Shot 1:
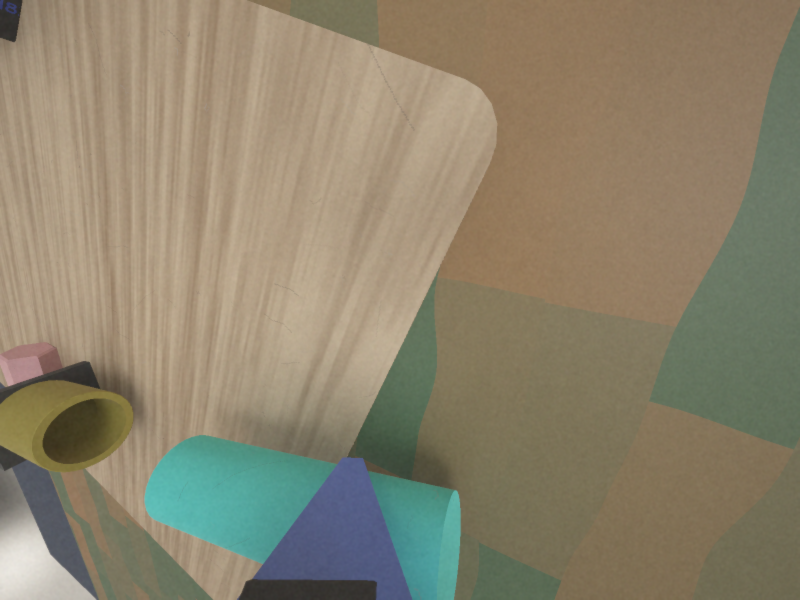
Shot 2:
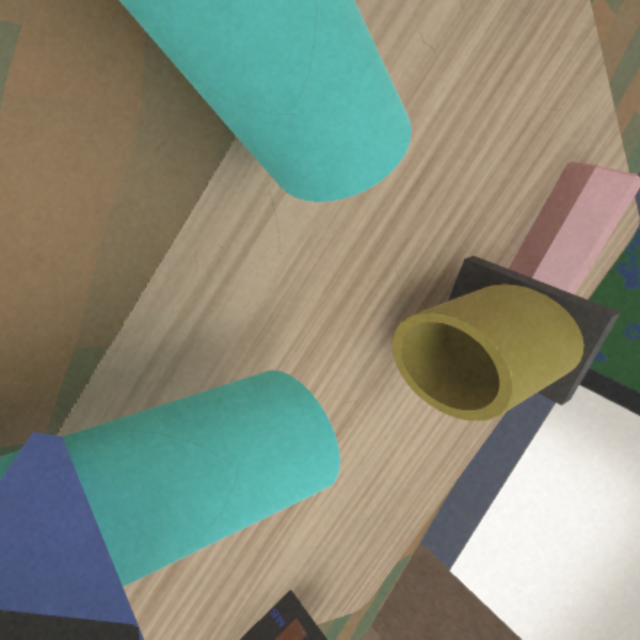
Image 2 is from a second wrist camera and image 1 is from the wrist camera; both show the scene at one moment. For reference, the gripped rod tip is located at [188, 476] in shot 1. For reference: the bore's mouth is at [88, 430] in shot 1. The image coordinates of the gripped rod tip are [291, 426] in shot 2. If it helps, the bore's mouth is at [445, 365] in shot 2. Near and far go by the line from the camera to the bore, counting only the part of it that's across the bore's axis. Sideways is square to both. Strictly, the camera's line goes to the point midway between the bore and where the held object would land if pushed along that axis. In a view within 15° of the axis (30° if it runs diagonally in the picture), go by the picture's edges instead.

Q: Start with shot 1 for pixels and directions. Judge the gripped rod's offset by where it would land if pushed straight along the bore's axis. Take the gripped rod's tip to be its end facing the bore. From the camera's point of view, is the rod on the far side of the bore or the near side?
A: The far side
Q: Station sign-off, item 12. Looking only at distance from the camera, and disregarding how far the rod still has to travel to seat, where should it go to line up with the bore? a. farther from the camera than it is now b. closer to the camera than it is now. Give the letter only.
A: b
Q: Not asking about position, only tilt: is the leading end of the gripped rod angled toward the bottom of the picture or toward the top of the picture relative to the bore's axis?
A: down
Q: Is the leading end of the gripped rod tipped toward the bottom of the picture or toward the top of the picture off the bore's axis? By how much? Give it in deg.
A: 2° down
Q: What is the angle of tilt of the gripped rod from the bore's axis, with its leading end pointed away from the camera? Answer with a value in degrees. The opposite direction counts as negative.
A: -1
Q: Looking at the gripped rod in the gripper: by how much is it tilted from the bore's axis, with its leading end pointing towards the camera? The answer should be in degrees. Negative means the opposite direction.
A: +1
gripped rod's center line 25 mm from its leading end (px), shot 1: [231, 489]
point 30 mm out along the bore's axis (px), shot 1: [118, 441]
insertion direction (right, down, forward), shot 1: [-0.91, 0.00, 0.41]
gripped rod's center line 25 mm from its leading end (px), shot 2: [221, 454]
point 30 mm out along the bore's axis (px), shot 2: [396, 388]
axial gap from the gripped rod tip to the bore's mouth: 82.1 mm
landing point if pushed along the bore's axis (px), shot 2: [450, 353]
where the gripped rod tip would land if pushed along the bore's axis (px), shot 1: [92, 439]
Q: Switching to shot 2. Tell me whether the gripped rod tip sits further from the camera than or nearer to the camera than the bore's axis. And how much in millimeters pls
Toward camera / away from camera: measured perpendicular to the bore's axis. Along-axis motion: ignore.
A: 4.9 mm nearer
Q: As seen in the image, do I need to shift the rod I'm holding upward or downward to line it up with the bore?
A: downward
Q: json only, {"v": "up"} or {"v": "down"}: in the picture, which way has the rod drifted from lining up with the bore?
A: {"v": "up"}
